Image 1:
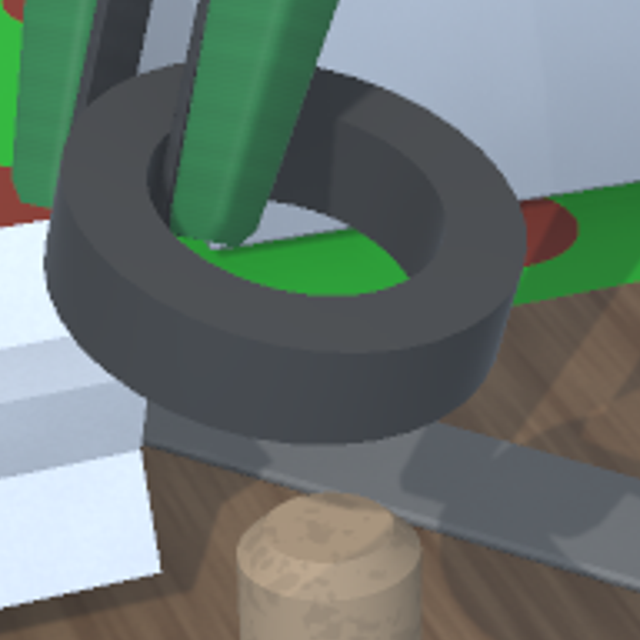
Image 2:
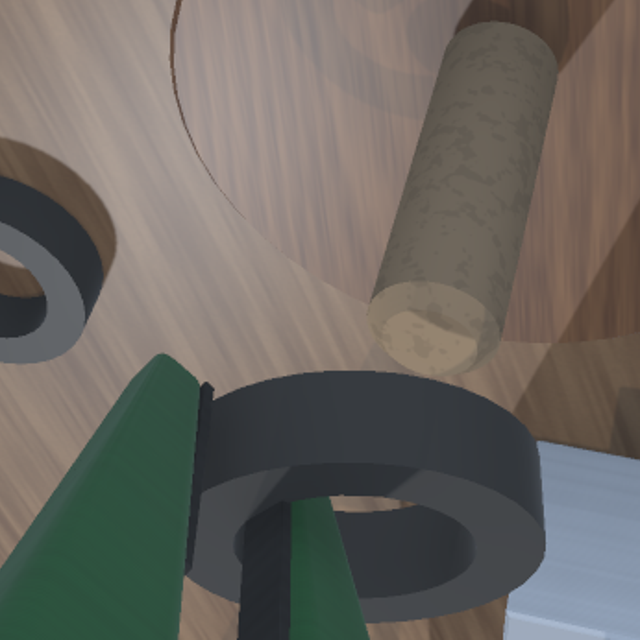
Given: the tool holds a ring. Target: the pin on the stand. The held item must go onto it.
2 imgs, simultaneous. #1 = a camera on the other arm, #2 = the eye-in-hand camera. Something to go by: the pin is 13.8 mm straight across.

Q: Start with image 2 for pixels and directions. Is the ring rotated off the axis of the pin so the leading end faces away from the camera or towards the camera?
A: towards

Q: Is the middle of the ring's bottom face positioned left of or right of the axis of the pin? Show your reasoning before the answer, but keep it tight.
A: Leading end at (354, 460), pin at (429, 343)
Gap along the axis ≈ 18.3 mm
Pushed straight on, it lands at (395, 315)
Its miss has a component of 39.8 px left
Scale that way ≈ 10.05 px/mm
Offset = 39.8 / 10.05 = 4.0 mm
Final answer: left

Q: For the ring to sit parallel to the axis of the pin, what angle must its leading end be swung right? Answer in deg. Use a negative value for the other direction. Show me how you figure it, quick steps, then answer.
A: Leading end at (354, 460)
10 mm back along its center line: (354, 563)
If it were straight, that would be at (329, 550)
The difference has a component of 27.4 px right
At about 11.44 px/mm, that's 27.4 / 11.44 = 2.4 mm
Its back end leans asin(2.4 / 10) = 14° that way, so its leading end points left
Final answer: 14

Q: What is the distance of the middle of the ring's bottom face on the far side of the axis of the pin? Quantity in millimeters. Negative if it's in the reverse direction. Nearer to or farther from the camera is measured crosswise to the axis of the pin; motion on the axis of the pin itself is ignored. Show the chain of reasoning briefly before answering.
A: Image 2: leading end at (354, 460), pin at (429, 343)
Image 1: leading end at (274, 291), pin at (328, 526)
Let g be the gap along the axis, d the offset away from image 2's camera, and s the offset to the right in image 2
s ≈ -4.0 mm
In image 2 it looks 12.1 mm out along the axis: 0.76 g + 0.65 d + 0.01 s = 12.1
In image 1 it looks 17.2 mm out along the axis: 0.84 g - 0.53 d - 0.08 s = 17.2
Solving: g = 18.3 mm, d = -2.8 mm
Final answer: -2.8
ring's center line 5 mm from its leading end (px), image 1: (287, 238)
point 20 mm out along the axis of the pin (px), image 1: (322, 291)
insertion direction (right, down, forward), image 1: [-0.02, 0.88, 0.47]
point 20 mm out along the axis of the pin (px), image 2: (387, 504)
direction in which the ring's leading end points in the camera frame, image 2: [0.04, -0.77, 0.63]
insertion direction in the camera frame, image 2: [0.26, -0.63, 0.73]
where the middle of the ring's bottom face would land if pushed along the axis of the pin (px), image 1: (281, 504)

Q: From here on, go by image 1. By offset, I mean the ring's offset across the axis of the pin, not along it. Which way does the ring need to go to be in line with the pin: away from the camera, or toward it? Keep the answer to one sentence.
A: It needs to go toward the camera.

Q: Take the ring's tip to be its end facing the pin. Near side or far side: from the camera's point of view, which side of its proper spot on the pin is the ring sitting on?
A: Far side
